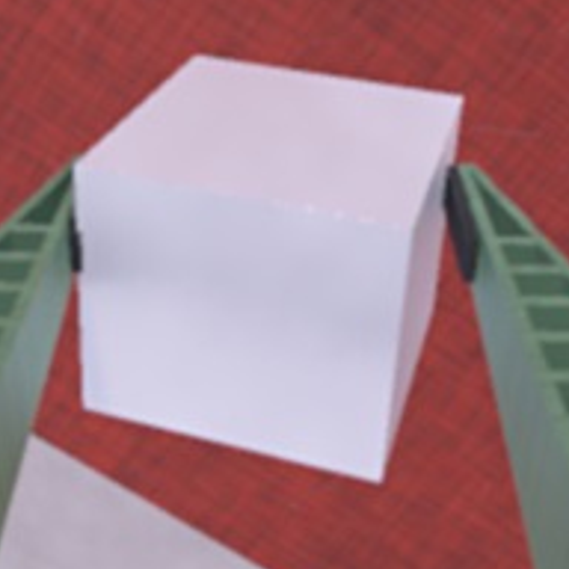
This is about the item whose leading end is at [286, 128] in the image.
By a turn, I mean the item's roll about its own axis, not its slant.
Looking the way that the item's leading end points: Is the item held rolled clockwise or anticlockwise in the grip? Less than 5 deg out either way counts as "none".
Anticlockwise

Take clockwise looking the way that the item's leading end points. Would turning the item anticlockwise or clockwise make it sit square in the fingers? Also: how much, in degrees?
Clockwise, 16 deg

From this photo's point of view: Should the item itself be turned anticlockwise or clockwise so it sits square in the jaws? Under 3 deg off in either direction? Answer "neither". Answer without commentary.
Anticlockwise

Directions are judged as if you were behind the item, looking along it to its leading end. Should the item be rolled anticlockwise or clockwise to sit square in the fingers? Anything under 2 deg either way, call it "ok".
Clockwise
